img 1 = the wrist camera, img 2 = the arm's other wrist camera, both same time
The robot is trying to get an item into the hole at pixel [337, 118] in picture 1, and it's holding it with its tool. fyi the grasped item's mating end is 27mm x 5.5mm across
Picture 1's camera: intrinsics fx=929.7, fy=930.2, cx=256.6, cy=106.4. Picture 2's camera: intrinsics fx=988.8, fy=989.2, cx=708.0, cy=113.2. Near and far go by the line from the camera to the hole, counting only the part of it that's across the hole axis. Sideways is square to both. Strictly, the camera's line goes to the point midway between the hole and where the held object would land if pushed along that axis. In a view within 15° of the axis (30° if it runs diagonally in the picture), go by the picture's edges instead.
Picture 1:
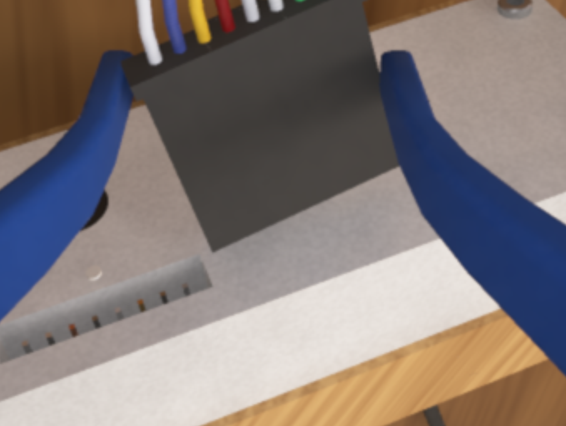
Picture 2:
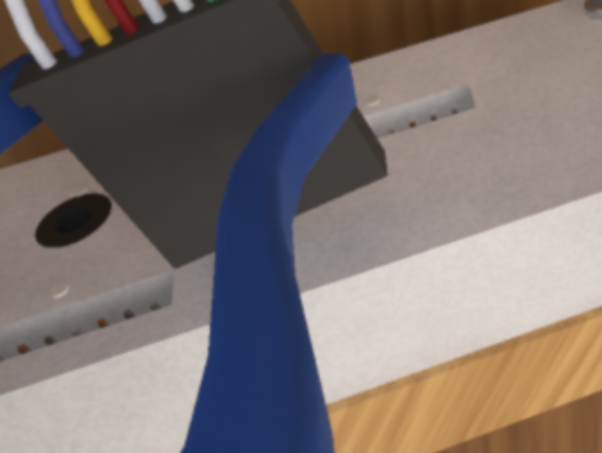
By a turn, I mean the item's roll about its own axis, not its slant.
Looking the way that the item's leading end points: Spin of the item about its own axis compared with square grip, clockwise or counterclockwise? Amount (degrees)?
Counterclockwise, 19°

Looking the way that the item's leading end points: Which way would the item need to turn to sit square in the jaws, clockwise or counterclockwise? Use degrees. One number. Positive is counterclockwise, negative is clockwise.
-19

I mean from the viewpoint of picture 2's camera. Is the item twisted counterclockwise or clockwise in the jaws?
Counterclockwise
